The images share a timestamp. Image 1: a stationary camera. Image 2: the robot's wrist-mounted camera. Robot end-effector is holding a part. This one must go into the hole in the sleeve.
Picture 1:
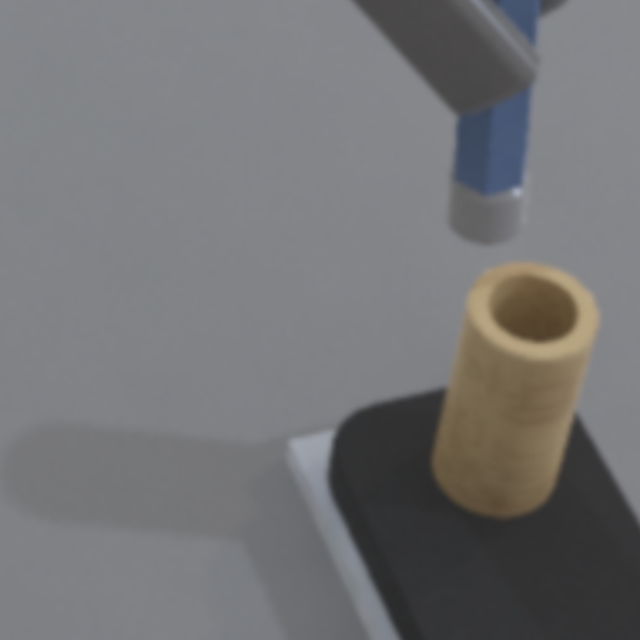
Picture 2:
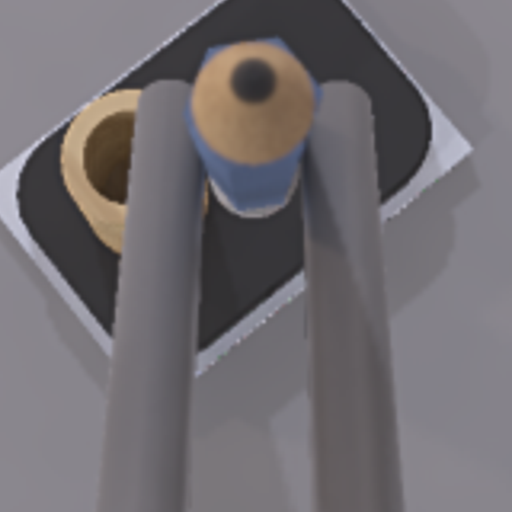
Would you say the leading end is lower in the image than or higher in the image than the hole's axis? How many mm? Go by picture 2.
6.8 mm lower
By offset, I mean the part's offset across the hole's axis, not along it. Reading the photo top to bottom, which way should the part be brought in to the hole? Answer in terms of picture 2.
Toward the top
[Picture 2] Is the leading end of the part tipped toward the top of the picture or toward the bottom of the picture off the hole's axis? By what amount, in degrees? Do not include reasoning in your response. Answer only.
6 degrees up
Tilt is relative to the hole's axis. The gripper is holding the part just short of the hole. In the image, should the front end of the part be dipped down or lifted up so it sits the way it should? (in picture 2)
down
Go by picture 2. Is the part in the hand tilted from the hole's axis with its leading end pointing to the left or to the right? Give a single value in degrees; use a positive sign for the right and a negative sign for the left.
0
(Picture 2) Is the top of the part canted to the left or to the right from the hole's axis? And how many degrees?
0 degrees
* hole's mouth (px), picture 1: (533,308)
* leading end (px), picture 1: (485,224)
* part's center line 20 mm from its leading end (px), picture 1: (495,95)
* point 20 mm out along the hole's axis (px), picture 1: (560,199)
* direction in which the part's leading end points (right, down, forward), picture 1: [0.02, 0.72, 0.69]
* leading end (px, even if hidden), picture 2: (254,174)
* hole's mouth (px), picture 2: (131,157)
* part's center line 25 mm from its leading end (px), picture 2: (254,156)
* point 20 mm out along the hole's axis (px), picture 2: (118,125)
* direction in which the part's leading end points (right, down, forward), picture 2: [-0.01, 0.13, 0.99]
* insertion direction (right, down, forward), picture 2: [-0.01, 0.23, 0.97]
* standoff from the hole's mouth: 27.1 mm
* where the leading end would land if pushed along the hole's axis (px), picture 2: (253,212)
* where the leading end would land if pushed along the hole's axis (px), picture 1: (452,374)
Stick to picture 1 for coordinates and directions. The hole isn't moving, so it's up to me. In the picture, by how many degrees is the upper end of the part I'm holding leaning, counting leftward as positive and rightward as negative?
6°
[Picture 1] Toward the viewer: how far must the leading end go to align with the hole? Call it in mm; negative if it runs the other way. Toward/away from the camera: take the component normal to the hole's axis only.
-14.4
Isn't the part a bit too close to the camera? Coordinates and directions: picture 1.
Yes
